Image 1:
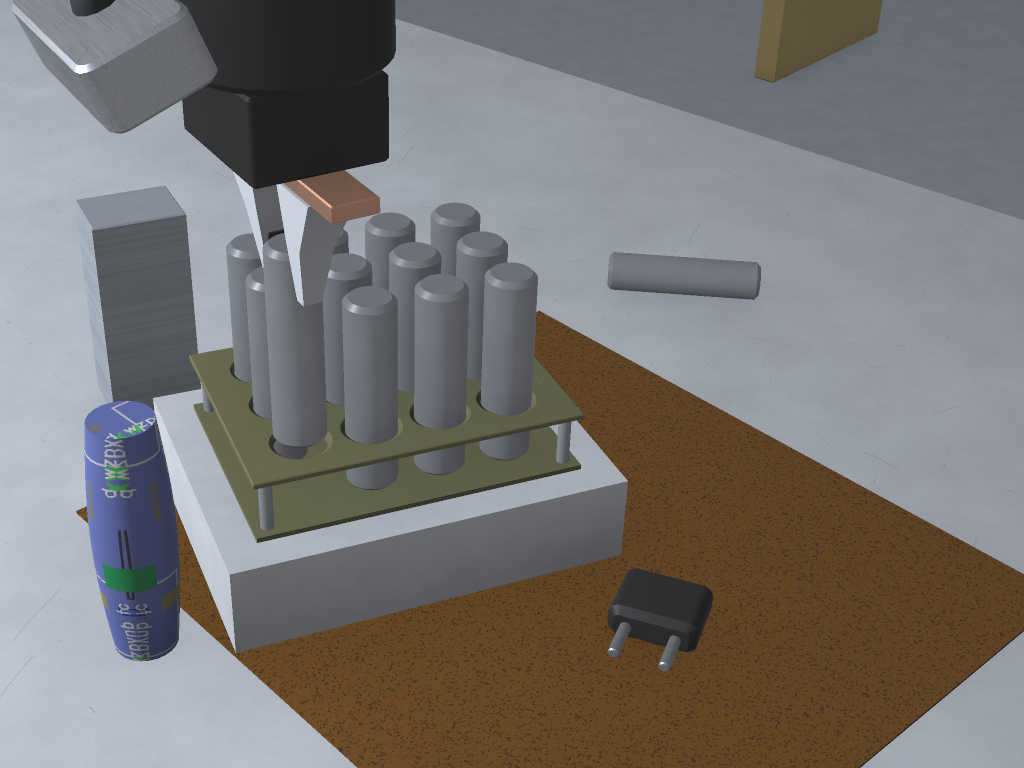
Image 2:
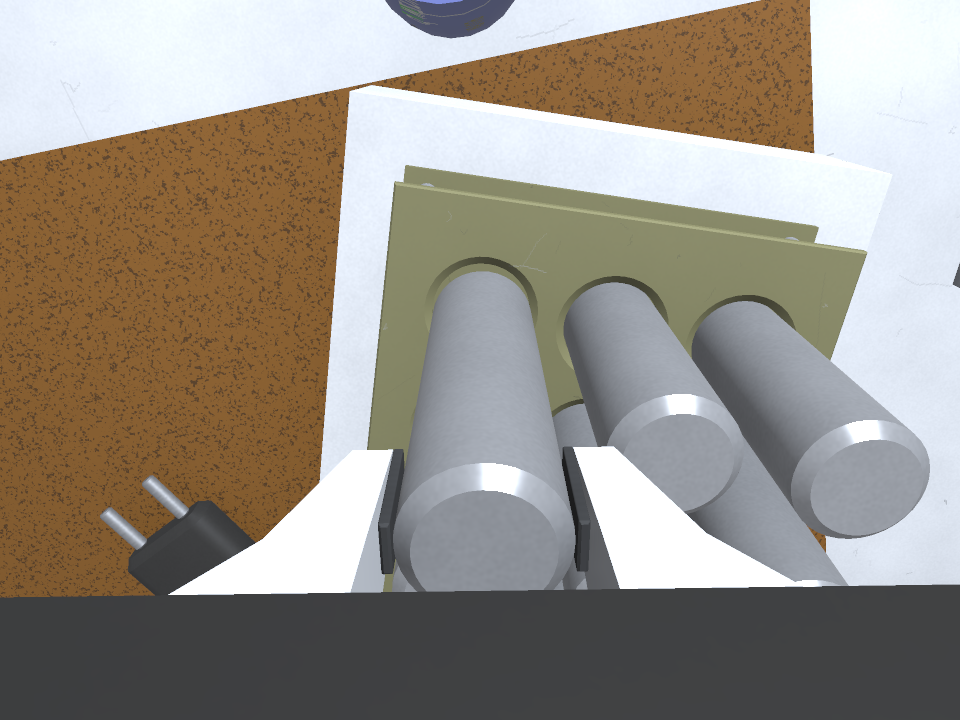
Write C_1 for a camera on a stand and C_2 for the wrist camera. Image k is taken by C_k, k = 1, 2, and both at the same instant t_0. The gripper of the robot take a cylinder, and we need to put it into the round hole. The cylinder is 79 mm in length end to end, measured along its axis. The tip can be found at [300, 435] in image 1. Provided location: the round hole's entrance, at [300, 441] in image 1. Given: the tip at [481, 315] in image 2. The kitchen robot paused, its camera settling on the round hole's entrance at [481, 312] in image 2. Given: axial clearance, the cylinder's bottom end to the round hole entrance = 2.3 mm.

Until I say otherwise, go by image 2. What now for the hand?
It's lined up and straight, so guide it straight in.
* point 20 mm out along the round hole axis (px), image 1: [298, 395]
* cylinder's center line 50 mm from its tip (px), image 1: [294, 317]
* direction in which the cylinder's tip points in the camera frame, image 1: [-0.04, 0.85, 0.53]
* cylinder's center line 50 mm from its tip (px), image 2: [483, 428]
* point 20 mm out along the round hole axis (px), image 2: [481, 347]
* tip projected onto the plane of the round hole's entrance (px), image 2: [481, 312]
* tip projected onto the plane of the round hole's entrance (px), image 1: [300, 441]
